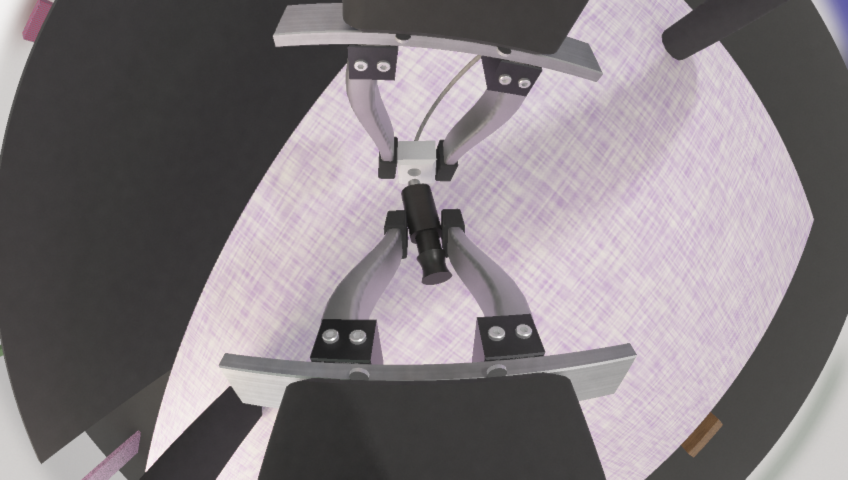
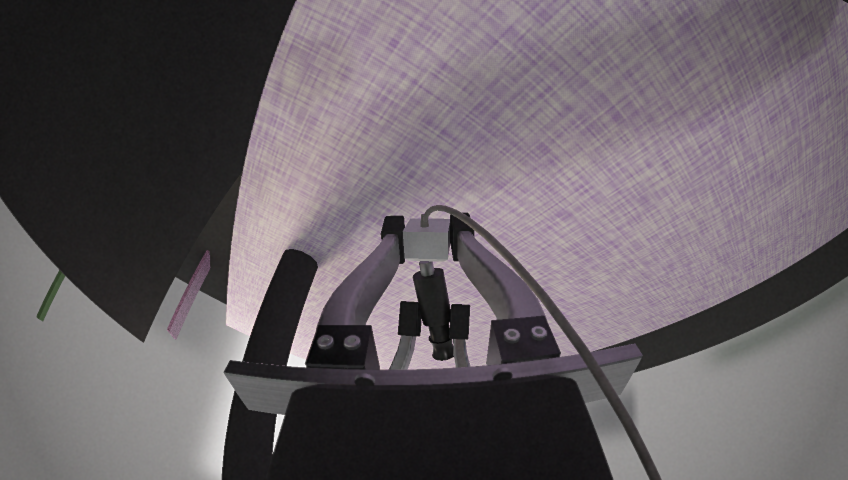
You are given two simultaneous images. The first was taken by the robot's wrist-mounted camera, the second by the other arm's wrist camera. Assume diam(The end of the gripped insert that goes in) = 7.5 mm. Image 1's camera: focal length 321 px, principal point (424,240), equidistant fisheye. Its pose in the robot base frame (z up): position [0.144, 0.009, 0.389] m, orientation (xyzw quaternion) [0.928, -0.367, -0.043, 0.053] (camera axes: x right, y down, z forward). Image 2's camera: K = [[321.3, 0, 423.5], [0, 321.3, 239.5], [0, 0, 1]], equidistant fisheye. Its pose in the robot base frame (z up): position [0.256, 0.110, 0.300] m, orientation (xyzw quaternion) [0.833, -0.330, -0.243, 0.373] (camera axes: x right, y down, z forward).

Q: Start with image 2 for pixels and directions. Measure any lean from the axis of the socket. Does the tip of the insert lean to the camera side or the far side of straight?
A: It leans to the far side, by 6.2°.
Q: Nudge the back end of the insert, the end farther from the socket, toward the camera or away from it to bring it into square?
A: Away from it
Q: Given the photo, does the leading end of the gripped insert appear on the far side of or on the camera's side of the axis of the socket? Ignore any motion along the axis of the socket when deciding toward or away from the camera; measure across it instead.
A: far side
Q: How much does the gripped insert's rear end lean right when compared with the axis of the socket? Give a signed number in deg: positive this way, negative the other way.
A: 9.6
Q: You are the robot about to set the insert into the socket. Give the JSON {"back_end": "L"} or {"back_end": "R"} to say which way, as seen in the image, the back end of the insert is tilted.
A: {"back_end": "R"}
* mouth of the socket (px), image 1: (414,172)
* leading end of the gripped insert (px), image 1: (413,182)
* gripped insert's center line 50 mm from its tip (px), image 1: (432,260)
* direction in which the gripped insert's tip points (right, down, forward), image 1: [-0.20, -0.86, 0.47]
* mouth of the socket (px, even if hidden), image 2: (425,255)
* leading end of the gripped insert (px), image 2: (425,261)
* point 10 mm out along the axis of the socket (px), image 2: (425,272)
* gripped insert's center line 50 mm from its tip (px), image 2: (441,339)
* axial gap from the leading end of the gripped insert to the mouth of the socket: 5 mm
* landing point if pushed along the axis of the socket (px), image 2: (425,252)
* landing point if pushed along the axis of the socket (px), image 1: (413,175)
